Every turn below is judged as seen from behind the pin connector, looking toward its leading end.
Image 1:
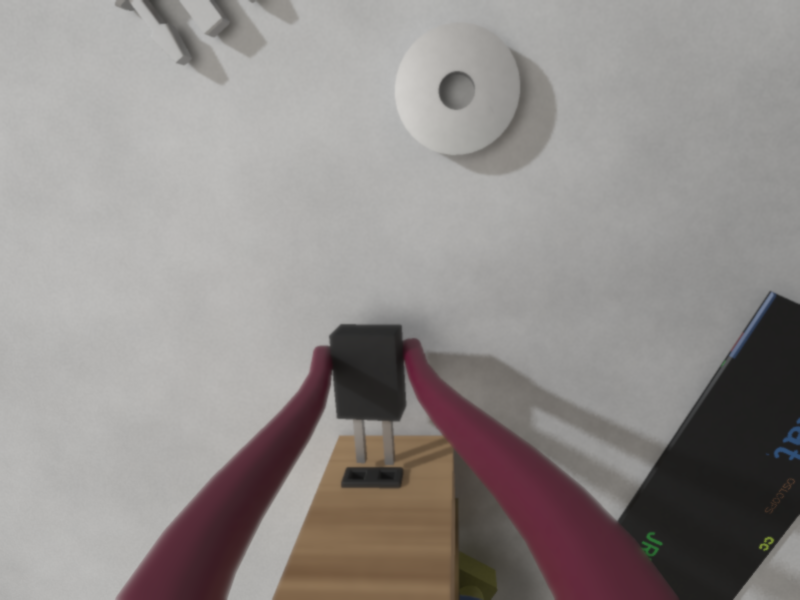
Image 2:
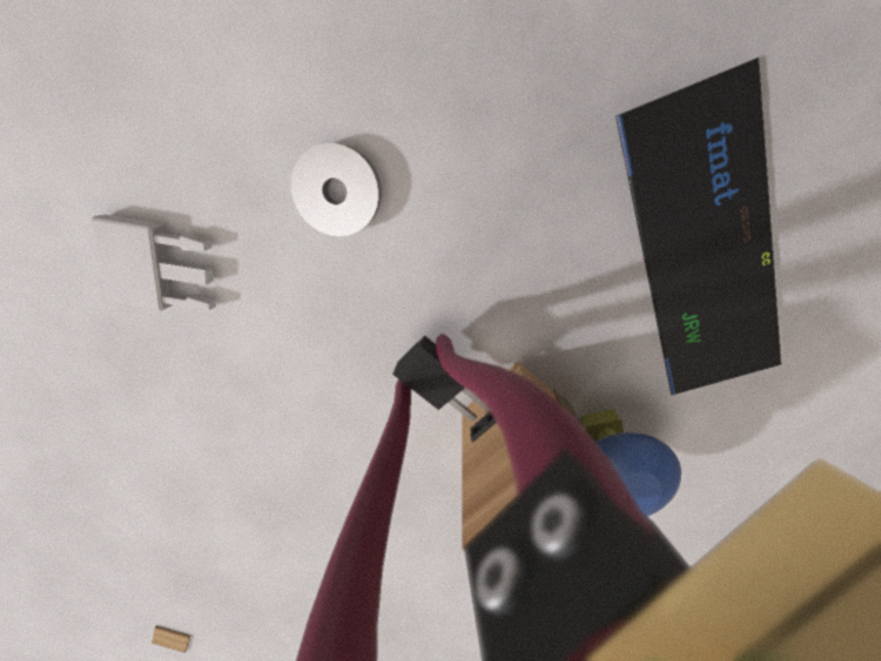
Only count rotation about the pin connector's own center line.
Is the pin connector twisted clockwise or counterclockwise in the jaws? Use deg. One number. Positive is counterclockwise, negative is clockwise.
-16
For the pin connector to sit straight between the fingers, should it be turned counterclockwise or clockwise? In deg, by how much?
Counterclockwise, 16°
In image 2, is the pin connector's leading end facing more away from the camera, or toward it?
Away
